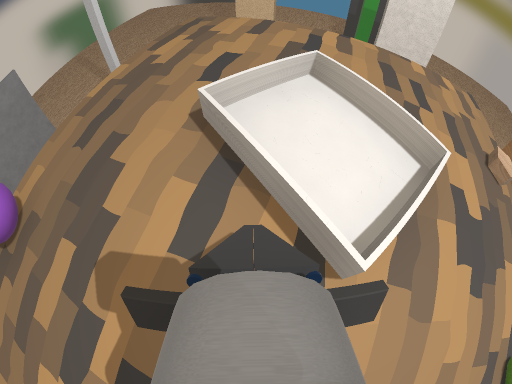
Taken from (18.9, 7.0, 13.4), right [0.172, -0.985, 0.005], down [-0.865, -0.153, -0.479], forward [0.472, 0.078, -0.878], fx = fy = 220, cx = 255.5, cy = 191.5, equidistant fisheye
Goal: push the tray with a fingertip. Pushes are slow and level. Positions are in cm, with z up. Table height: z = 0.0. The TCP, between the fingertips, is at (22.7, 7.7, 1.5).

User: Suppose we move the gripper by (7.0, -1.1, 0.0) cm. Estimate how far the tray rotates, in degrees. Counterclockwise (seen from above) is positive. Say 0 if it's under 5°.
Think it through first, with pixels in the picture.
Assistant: The push goes from (253, 231) to (285, 142).
In the picture, it goes mostly up.
The center of mass is at (330, 133). Projected to the push's height, it's at (331, 128).
The push's line passes left of the center of mass.
Pushing up, left of the center of mass, turns it clockwise.
Answer: -11

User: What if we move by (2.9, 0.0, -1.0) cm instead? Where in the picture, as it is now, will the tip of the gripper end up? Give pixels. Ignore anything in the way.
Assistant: (261, 195)

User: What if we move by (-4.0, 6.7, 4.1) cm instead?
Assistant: (87, 254)

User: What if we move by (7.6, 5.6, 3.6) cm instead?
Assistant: (191, 88)
